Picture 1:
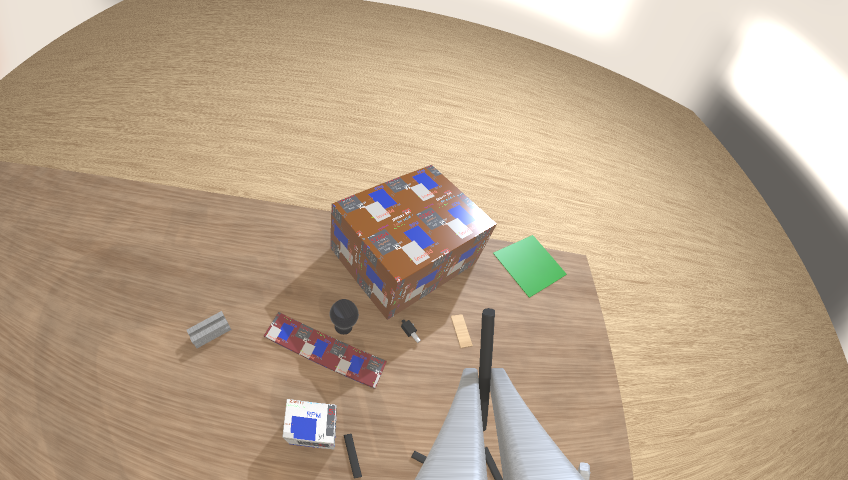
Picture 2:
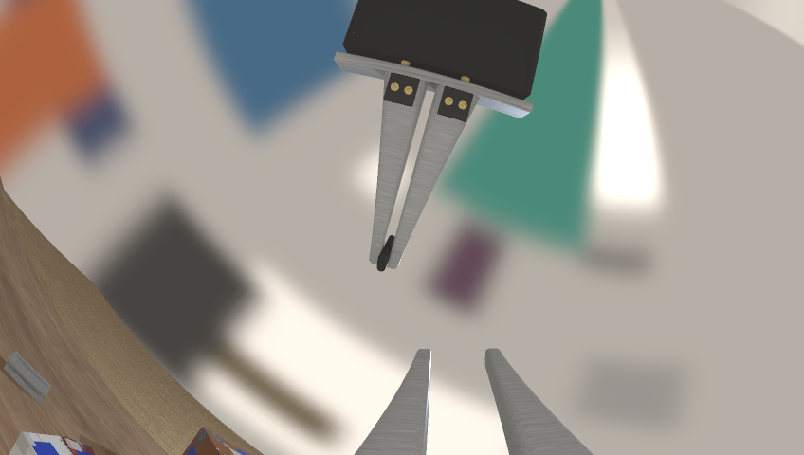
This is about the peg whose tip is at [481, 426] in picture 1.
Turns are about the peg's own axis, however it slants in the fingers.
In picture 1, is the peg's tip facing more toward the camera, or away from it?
away
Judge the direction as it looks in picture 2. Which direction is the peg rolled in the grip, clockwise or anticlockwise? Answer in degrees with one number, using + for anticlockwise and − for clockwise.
7
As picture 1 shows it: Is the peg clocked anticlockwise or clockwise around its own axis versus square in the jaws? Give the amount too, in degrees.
7 degrees clockwise
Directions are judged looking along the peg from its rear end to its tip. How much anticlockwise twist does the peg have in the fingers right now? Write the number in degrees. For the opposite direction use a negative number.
-7
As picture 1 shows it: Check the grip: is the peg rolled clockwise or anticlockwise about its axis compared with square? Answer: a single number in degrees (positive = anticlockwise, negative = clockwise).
-7
